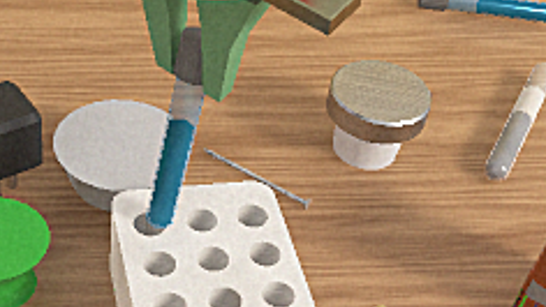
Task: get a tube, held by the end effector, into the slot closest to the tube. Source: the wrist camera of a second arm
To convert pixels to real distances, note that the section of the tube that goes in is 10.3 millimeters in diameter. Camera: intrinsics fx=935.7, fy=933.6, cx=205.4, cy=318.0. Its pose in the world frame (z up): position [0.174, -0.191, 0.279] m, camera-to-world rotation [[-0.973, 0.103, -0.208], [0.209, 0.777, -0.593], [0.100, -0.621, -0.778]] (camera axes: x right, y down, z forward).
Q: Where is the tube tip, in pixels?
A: (158, 221)
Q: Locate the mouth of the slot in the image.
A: (149, 224)
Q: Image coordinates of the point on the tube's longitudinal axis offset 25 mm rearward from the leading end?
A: (172, 162)
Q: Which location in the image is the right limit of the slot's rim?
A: (166, 225)
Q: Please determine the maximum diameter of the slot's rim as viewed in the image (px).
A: 33
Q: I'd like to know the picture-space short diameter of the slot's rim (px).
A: 23
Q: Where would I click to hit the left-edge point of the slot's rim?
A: (133, 222)
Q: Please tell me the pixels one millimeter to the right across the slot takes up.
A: 2.8
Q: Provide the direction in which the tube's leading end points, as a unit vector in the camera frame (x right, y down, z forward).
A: [-0.22, 0.75, 0.62]
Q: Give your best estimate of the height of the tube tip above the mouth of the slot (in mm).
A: 1.3
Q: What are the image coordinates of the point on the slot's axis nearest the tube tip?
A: (149, 221)
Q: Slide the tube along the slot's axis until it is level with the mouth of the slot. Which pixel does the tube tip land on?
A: (158, 223)
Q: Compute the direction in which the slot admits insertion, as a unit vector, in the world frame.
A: [0.00, 0.00, -1.00]
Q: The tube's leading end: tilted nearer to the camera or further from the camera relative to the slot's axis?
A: Nearer
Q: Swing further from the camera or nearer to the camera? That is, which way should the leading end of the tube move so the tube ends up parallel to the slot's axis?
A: Further
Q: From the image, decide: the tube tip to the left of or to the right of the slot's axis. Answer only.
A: Right
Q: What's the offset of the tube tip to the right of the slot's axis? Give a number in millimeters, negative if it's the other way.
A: +3.2
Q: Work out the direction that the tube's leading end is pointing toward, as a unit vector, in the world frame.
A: [0.16, 0.17, -0.97]
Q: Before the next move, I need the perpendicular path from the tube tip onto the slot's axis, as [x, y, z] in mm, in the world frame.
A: [3.3, -0.2, 0.0]
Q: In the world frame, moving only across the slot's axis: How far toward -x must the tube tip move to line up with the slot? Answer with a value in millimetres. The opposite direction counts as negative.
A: -3.3
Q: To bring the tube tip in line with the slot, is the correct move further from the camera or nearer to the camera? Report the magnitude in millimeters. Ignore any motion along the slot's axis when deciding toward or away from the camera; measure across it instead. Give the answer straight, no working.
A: 0.6 mm nearer
